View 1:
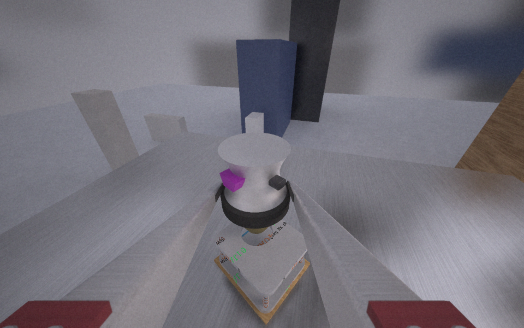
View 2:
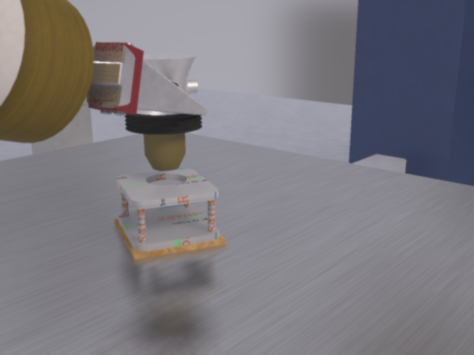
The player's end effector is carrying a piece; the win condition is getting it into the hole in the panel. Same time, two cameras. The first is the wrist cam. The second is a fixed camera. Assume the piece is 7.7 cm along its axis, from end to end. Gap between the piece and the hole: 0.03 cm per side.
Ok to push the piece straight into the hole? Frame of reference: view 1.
Yes. It's lined up and straight, so slide it straight in.
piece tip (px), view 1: (256, 224)
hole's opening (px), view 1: (256, 231)
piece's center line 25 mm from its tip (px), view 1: (256, 204)
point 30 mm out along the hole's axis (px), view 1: (256, 207)
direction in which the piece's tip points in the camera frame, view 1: [0.00, 0.84, 0.54]
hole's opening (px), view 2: (166, 179)
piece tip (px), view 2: (165, 167)
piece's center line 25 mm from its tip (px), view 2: (164, 132)
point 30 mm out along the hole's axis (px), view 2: (164, 138)
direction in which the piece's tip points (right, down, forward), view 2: [0.00, 0.96, 0.28]
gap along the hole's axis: 8.9 mm
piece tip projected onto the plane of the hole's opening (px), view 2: (166, 179)
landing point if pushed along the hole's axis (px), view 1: (256, 231)
